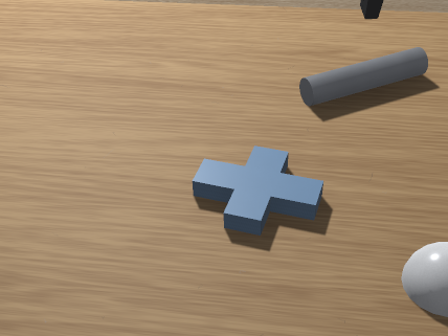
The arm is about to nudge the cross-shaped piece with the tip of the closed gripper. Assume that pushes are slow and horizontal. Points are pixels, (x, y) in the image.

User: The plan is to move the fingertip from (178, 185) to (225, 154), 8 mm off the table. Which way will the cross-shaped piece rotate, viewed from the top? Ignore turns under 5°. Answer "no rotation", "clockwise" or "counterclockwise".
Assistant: clockwise

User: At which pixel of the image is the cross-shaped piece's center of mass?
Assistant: (257, 188)

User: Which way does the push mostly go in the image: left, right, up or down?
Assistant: right
